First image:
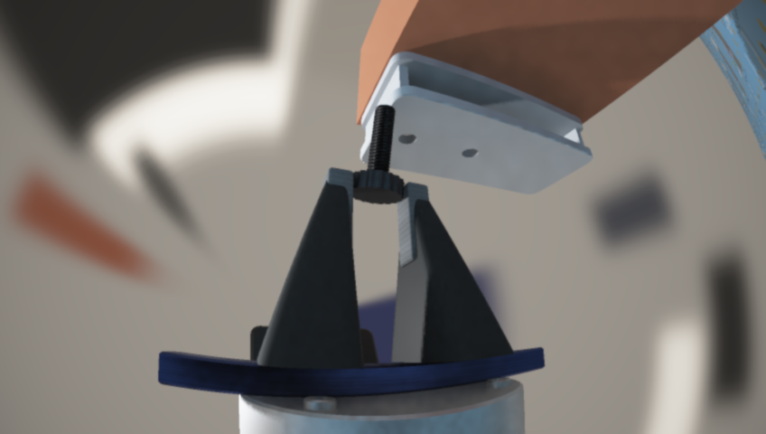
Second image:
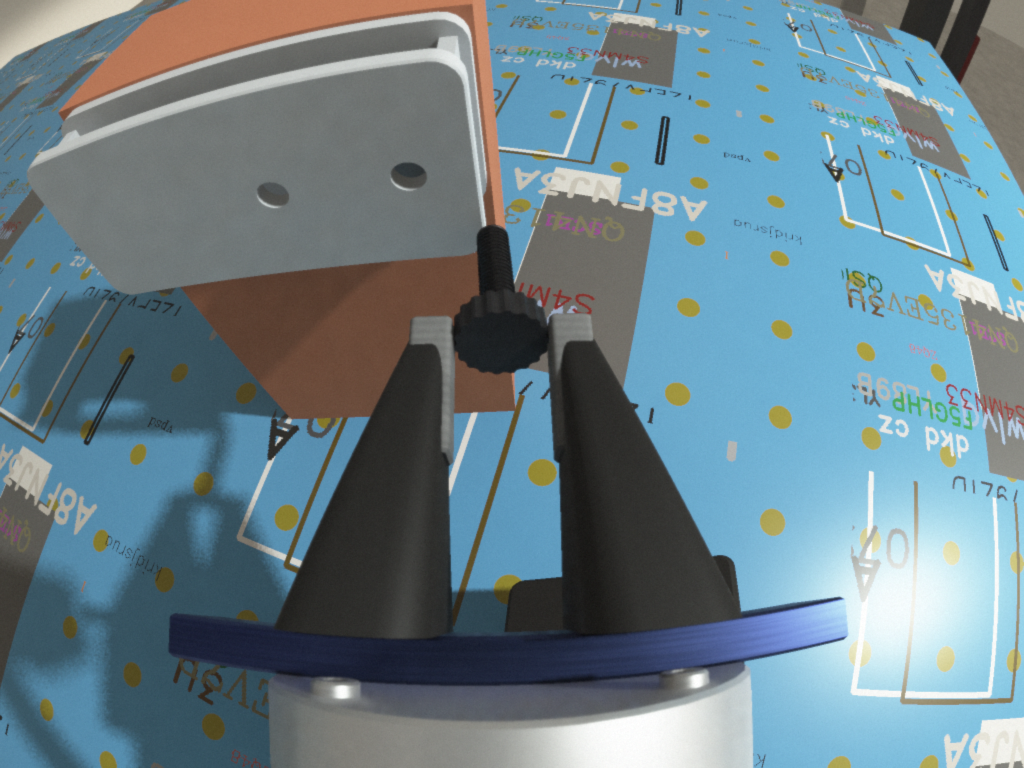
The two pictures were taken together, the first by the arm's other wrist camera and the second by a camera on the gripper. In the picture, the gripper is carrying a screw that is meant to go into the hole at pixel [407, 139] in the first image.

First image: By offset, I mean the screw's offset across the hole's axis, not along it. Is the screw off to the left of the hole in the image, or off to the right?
It's off to the left.
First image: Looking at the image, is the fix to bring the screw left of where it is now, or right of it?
The fix is to bring it right.
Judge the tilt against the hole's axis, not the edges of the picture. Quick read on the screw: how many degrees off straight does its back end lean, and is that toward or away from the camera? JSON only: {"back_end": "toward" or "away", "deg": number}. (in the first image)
{"back_end": "away", "deg": 6}
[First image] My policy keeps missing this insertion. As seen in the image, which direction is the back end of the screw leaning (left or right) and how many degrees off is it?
Left, 6 degrees
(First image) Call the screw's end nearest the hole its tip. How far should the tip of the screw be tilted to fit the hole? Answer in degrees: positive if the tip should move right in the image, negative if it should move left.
-6°
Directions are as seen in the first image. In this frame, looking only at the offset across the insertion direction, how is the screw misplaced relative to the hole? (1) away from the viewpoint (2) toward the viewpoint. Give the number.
2
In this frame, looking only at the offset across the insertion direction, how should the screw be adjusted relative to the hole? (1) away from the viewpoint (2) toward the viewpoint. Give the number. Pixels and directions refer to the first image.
1
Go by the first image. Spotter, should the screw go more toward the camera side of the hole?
No
